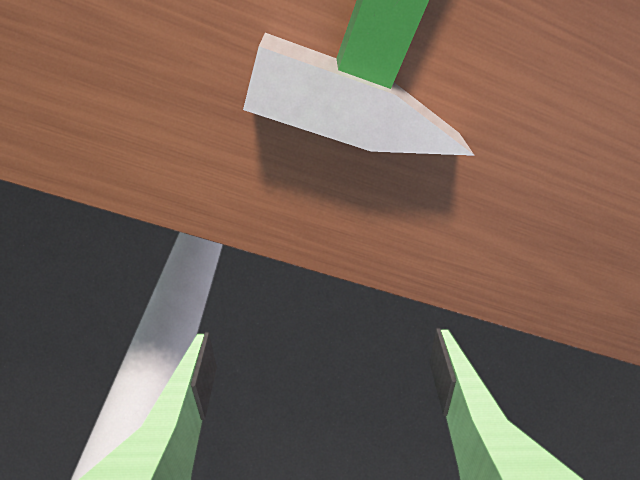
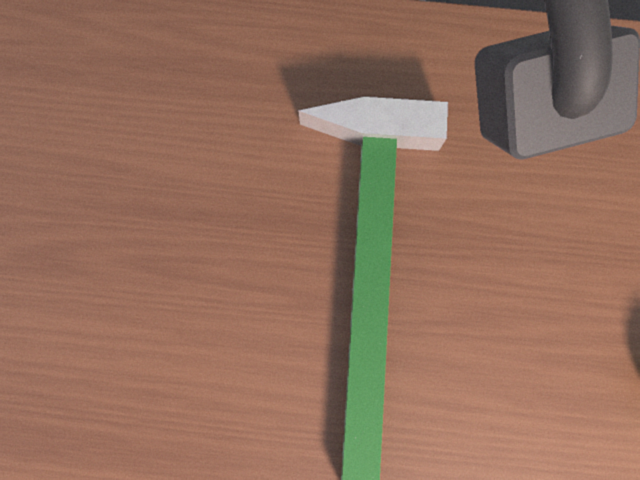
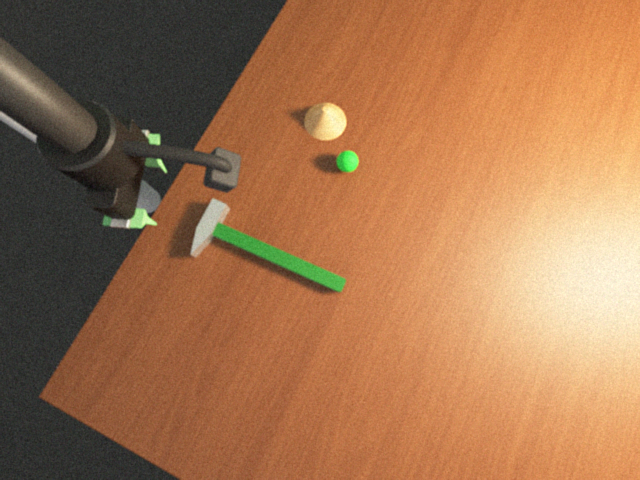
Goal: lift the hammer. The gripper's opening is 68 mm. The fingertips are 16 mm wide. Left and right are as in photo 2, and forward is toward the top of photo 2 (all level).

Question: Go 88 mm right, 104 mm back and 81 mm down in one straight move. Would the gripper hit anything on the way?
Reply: No
